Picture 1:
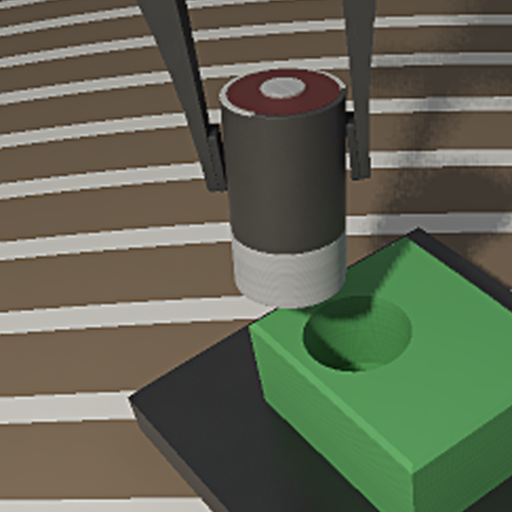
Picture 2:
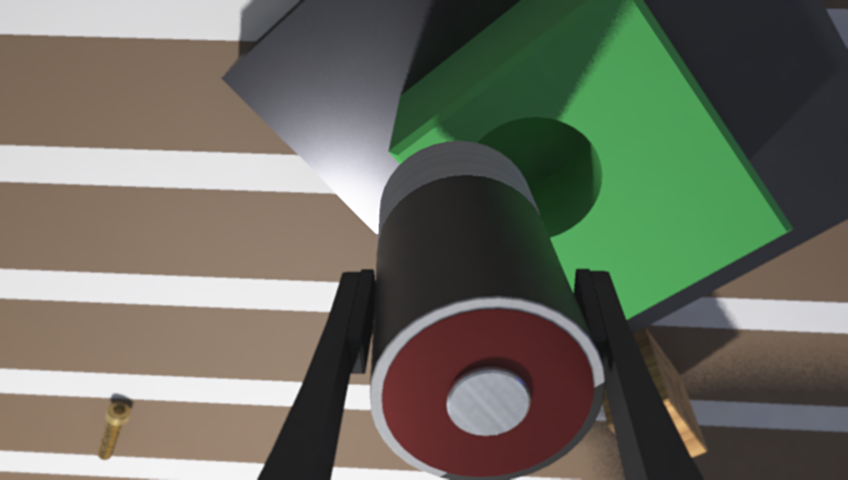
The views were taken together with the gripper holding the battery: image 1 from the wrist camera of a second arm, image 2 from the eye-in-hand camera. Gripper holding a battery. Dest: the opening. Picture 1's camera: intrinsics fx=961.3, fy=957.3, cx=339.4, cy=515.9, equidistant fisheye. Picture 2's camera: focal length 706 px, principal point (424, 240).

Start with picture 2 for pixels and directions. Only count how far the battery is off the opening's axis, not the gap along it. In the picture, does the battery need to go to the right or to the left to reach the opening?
It needs to go to the right.
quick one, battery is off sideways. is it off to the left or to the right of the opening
to the left
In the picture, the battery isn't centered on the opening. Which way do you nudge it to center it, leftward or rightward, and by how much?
Rightward, 18 mm
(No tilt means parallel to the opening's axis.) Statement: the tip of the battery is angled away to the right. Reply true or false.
false
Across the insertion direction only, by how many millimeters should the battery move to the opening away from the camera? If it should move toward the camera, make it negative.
+6 mm
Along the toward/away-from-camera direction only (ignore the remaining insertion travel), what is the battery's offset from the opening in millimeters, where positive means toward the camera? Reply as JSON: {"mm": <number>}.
{"mm": 6}
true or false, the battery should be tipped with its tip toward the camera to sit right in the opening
true
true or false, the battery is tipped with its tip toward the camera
false
